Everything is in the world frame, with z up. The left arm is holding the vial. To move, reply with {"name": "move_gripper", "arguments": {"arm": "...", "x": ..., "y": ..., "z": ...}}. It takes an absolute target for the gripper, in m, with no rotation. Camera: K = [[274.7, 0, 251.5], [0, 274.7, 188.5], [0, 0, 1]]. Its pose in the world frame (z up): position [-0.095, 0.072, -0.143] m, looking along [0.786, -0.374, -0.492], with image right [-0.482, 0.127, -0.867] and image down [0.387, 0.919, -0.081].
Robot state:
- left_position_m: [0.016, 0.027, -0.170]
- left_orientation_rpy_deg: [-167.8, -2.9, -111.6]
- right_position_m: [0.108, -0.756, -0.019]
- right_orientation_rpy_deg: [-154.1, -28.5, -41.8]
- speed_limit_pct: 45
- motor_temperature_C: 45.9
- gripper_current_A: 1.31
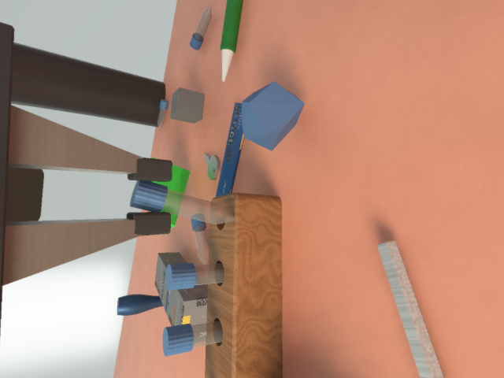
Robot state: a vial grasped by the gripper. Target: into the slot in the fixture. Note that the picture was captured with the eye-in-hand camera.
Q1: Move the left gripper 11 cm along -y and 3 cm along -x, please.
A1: {"name": "move_gripper", "arguments": {"arm": "left", "x": -0.014, "y": -0.083, "z": -0.170}}
